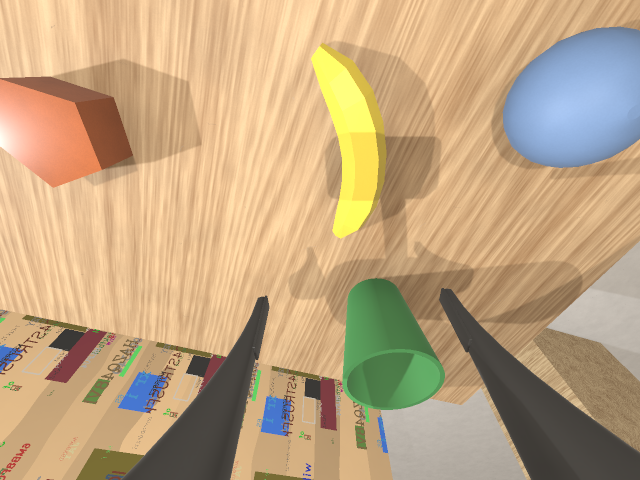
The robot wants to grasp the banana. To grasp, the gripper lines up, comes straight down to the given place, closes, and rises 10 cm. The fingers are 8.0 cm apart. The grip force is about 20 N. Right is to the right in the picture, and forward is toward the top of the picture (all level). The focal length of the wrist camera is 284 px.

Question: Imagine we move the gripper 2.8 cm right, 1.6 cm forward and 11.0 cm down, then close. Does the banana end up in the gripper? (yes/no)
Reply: yes

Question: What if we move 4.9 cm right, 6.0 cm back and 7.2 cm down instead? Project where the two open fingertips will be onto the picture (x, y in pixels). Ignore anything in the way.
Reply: (351, 294) and (452, 289)

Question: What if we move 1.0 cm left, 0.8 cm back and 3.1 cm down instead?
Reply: (261, 273) and (400, 267)
